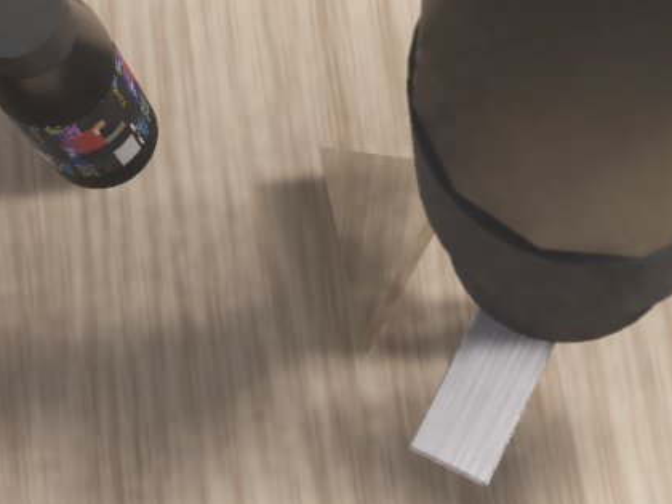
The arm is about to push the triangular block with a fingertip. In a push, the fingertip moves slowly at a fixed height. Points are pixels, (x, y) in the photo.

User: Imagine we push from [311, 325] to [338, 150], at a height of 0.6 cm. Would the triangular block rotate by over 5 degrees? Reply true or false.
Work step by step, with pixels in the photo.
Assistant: In the photo, it goes mostly up.
The center of mass is at [381, 227]. Projected to the push's height, it's at [382, 234].
The push's line passes left of the center of mass.
Pushing up, left of the center of mass, turns it clockwise.
Answer: true
